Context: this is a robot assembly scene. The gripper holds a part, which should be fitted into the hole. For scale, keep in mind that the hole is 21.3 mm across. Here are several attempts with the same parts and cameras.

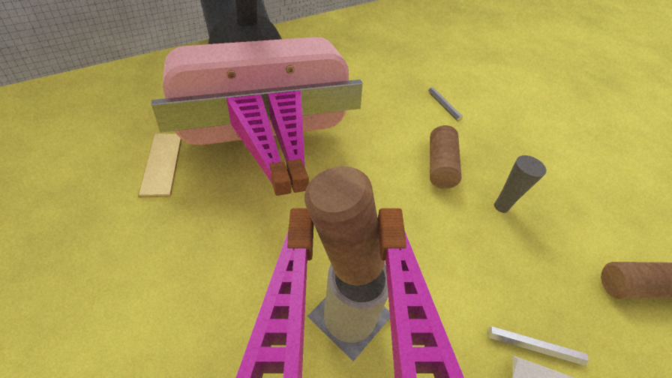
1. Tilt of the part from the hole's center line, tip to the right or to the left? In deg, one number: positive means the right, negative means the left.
14
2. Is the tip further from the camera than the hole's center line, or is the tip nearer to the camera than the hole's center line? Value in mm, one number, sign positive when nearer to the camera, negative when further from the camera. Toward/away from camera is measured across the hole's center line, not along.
-1
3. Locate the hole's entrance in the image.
[360, 276]
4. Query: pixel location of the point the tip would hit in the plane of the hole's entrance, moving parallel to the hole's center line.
[356, 271]

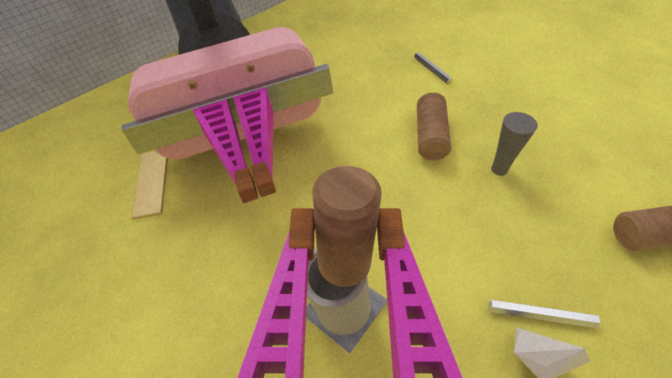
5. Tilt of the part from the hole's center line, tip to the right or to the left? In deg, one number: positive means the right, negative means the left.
-7
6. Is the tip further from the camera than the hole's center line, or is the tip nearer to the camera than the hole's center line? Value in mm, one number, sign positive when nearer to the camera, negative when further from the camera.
-1
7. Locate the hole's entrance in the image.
[333, 273]
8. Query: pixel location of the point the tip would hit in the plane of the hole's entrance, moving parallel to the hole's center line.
[345, 268]

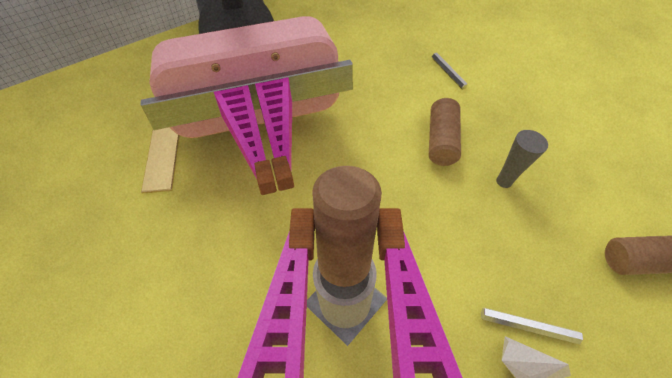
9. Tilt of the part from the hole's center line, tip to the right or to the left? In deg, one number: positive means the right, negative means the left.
-2
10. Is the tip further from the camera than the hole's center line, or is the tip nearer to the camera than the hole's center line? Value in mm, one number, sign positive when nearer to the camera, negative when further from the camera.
0
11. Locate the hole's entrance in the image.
[344, 273]
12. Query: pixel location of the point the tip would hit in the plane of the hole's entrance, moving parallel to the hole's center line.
[344, 273]

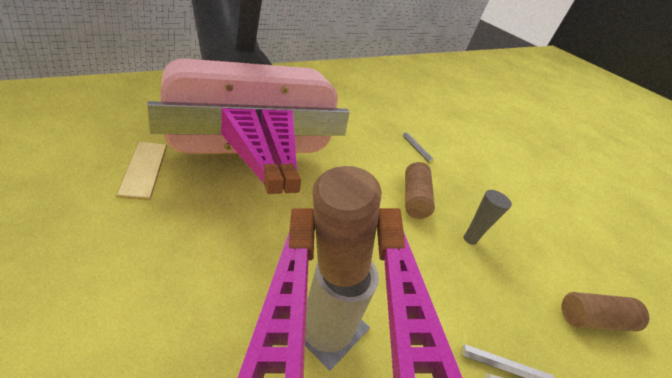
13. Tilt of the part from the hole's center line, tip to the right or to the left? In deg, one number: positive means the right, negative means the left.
8
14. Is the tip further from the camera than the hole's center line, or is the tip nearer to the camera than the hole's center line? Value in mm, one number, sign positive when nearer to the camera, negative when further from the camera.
3
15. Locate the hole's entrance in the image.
[347, 272]
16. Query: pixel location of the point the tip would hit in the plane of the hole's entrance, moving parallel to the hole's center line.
[339, 277]
